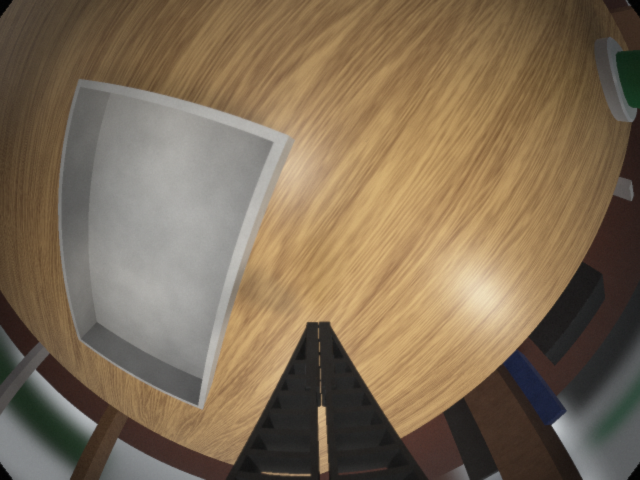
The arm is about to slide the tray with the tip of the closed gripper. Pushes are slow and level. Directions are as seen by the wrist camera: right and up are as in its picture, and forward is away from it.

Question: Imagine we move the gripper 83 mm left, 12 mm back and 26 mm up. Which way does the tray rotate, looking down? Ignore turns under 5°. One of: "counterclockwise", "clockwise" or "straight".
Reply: straight

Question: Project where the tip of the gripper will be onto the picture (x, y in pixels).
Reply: [165, 283]

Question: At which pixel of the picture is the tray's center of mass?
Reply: [141, 267]
